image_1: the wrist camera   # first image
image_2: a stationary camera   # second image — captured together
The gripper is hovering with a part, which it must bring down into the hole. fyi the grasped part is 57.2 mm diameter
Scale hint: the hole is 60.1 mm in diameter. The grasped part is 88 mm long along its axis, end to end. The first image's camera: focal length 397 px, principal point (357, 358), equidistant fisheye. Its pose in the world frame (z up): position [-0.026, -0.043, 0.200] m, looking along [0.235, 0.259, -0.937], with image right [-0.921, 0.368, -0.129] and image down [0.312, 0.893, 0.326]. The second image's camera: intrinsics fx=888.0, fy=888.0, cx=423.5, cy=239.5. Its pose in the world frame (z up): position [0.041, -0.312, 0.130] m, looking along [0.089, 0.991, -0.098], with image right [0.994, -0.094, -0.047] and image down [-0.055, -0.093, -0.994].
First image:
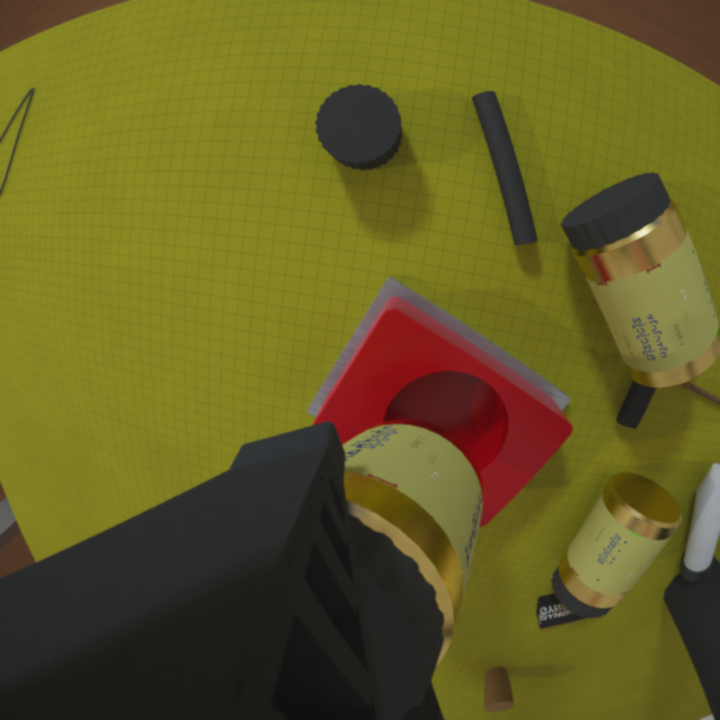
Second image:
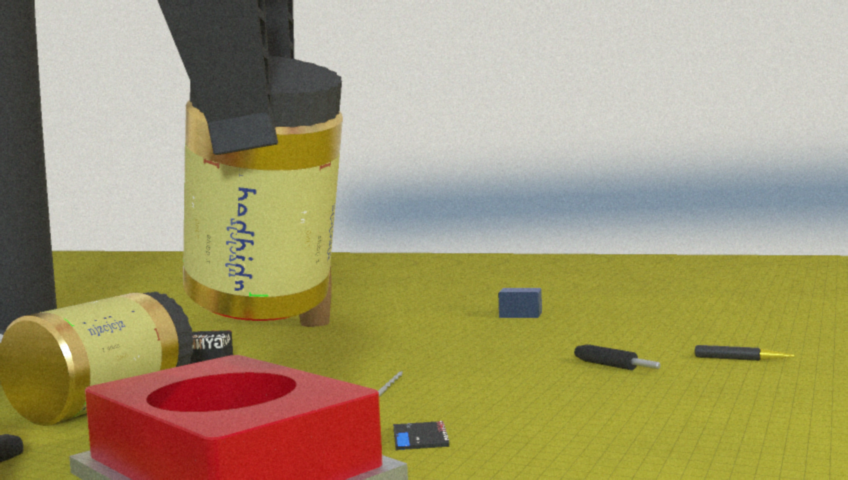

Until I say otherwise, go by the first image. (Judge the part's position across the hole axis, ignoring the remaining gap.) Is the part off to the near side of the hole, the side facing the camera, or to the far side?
far
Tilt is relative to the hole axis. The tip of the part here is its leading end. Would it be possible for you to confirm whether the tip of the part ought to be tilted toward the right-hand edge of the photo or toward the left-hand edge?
It ought to be tilted toward the left-hand edge.
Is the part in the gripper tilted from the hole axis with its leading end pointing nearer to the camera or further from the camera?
Further
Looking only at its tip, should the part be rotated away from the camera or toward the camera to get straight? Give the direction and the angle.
Toward the camera, 17°
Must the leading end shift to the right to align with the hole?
Yes
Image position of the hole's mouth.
(446, 430)
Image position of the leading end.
(409, 490)
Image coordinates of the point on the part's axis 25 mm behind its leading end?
(390, 518)
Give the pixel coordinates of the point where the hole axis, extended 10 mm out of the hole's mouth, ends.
(447, 441)
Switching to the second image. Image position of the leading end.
(256, 288)
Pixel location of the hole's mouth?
(222, 390)
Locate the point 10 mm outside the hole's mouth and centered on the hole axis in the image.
(221, 366)
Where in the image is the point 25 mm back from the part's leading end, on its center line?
(259, 231)
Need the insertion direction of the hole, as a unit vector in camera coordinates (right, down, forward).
[0.05, 0.99, 0.10]
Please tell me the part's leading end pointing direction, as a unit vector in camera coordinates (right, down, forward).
[-0.12, 0.91, 0.40]
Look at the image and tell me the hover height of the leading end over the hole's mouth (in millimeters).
41.7
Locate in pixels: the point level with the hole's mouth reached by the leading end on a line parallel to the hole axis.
(263, 389)
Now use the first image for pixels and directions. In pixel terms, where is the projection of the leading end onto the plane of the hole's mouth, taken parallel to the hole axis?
(410, 436)
